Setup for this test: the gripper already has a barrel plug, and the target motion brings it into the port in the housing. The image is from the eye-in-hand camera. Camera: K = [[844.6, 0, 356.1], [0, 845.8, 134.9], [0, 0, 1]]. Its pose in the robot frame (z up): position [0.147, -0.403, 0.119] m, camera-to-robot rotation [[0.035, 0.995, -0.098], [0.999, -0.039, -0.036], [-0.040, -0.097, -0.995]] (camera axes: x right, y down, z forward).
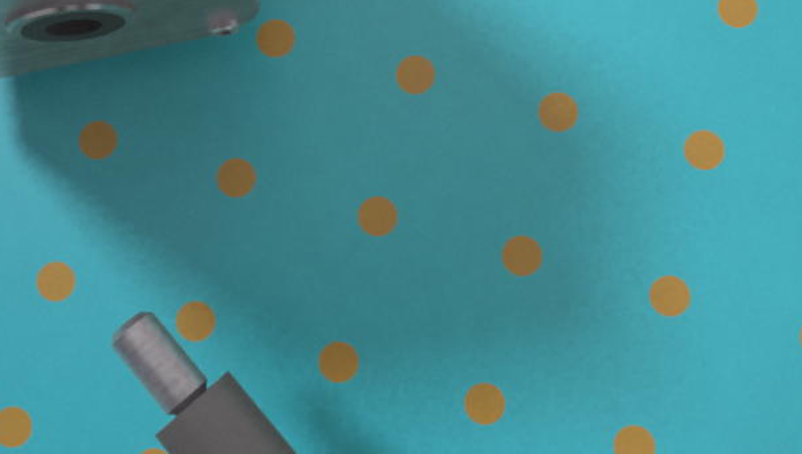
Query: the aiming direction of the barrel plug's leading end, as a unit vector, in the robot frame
[-0.78, -0.63, 0.00]

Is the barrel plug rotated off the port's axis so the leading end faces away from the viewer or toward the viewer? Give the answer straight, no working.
Away

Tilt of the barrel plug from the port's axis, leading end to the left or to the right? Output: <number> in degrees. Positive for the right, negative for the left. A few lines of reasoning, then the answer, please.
Leading end at (127, 323)
10 mm back along its center line: (186, 395)
If it were straight, that would be at (142, 416)
The difference has a component of 46.4 px to the right
At about 9.71 px/mm, that's 46.4 / 9.71 = 4.8 mm
Its tail end leans asin(4.8 / 10) = 29° that way, so its leading end points to the left
Answer: -29

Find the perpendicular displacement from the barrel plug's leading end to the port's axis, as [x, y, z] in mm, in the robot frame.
[0.1, -0.5, 0.4]

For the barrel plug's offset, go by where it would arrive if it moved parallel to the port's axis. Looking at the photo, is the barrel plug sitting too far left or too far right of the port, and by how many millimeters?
Too far right, 0.6 mm

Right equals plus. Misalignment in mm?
0.6 mm

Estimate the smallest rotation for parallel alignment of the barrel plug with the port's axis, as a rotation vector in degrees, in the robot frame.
[0, 0, -30]

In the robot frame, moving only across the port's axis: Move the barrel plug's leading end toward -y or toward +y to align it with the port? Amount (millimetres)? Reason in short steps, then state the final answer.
Move to the right ≈ -0.6 mm, along [-0.15, 0.94, -0.31]
Move away from the viewer ≈ -0.2 mm, along [0.05, -0.31, -0.95]
y: -0.6 × 0.94 + -0.2 × -0.31 = -0.5 mm
Answer: 0.5 mm -y

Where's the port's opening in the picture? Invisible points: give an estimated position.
(73, 27)

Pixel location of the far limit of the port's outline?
(75, 34)

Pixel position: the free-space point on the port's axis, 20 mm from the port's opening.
(102, 203)

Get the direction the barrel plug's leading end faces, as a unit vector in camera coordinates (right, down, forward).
[-0.66, -0.75, 0.10]

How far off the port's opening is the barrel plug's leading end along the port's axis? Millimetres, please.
33.2 mm

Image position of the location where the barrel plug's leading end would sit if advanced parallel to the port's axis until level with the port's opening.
(79, 27)

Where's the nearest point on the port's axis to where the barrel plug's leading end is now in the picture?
(121, 324)
